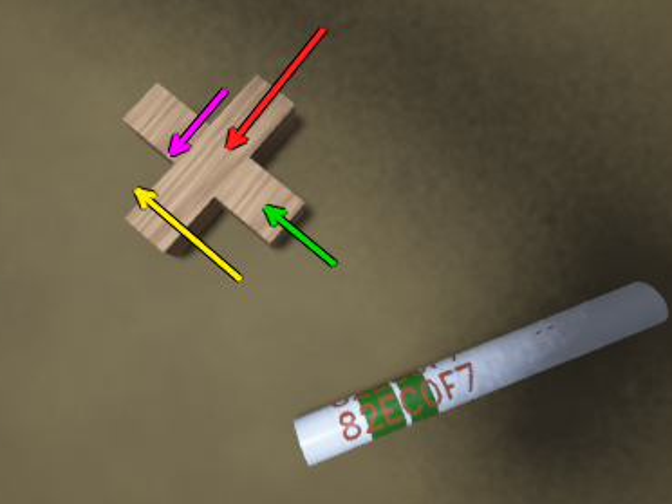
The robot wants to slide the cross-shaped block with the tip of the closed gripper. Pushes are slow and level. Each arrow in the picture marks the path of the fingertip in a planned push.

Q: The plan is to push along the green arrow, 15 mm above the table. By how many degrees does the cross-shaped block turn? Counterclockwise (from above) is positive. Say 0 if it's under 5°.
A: 0
